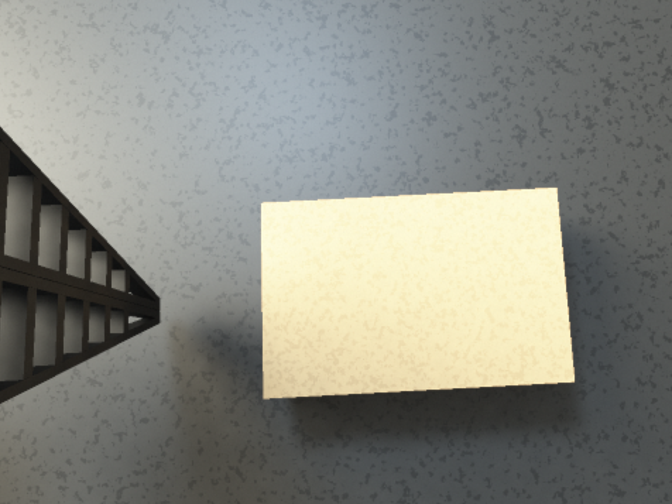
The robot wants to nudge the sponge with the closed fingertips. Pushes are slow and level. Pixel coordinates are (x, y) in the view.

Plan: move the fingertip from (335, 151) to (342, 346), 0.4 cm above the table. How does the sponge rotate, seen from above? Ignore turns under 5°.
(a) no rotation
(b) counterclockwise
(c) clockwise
b

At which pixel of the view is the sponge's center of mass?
(414, 296)

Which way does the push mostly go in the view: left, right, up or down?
down
